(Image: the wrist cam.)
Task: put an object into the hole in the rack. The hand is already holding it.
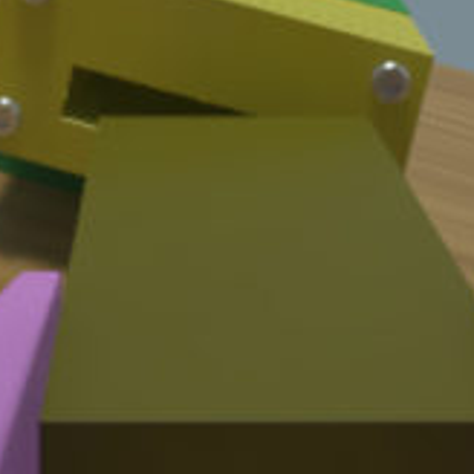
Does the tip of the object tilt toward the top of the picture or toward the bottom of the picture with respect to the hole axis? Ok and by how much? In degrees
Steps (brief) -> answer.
Tip at (233, 137)
50 mm back along its center line: (256, 256)
If it were straight, that would be at (217, 245)
The difference has a component of 10.9 px toward the bottom of the picture
At about 9.06 px/mm, that's 10.9 / 9.06 = 1.2 mm
Its tail end leans asin(1.2 / 50) = 1° that way, so its tip points toward the top of the picture
So: Up, 1°

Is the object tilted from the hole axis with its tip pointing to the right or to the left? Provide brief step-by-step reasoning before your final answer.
Tip at (233, 137)
50 mm back along its center line: (256, 256)
If it were straight, that would be at (217, 245)
The difference has a component of 38.5 px to the right
At about 9.0 px/mm, that's 38.5 / 9.0 = 4.3 mm
Its tail end leans asin(4.3 / 50) = 5° that way, so its tip points to the left
So: Left

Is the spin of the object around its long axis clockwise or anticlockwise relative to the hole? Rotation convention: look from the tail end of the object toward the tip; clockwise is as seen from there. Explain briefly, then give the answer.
Across its tip, its midline runs from (98, 137) to (368, 137)
Matched to the hole, that would run from (102, 104) to (364, 171)
So it's rolled about 14° anticlockwise
So: Anticlockwise

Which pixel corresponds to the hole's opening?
(198, 128)

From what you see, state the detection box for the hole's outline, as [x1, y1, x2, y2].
[60, 65, 338, 192]

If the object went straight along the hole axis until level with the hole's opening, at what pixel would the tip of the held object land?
(235, 125)

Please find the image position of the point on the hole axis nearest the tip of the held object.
(195, 140)
